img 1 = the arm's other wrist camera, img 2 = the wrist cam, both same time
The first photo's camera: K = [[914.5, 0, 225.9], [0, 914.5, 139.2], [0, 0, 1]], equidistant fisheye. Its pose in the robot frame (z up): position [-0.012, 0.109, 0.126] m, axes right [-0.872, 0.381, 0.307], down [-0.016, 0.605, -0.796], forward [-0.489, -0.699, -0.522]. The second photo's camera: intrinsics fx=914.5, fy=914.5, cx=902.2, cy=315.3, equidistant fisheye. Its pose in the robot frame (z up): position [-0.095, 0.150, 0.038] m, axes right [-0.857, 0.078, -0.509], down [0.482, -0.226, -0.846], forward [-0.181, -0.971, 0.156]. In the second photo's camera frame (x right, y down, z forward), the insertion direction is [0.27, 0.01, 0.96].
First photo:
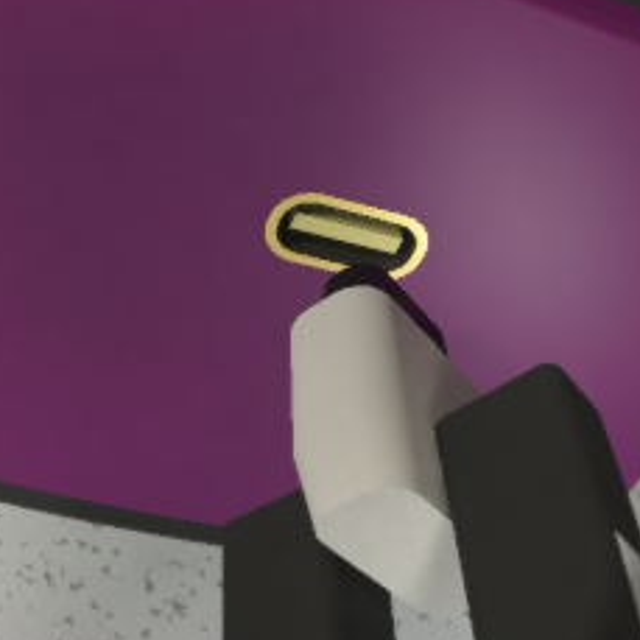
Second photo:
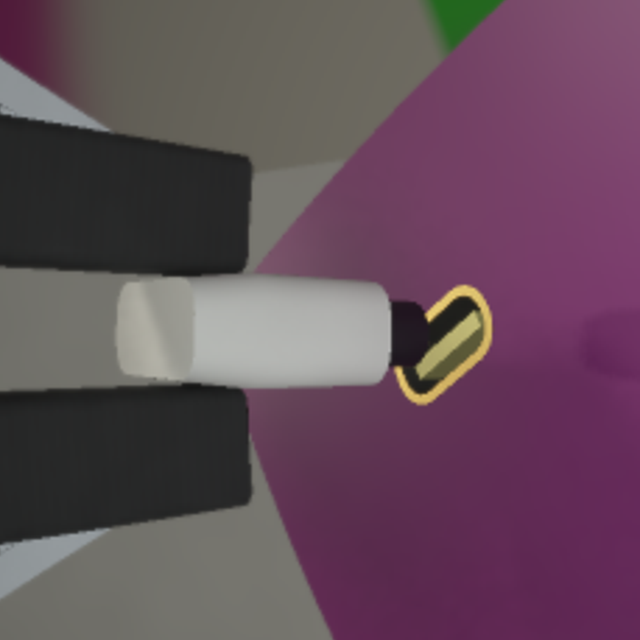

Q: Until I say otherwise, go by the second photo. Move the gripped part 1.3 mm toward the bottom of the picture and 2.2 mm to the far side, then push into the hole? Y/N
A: No. Tilt the gripped part's back end 4 degrees to the near side, pivoting on its leading end. Roll it 32 degrees counterclockwise, as seen from its back end. Then make that move, and slide it straight in.
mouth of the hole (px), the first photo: x=347, y=238
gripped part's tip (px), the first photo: x=385, y=317
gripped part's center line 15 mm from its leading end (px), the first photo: x=403, y=439
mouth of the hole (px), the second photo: x=441, y=346
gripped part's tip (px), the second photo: x=386, y=334
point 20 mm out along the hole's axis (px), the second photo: x=300, y=348
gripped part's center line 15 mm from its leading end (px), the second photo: x=262, y=331
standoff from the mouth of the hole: 10.4 mm
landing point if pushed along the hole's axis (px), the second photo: x=455, y=333
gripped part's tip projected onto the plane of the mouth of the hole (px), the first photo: x=371, y=244
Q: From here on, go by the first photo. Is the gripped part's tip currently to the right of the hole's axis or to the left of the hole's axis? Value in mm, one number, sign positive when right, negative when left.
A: 2.2
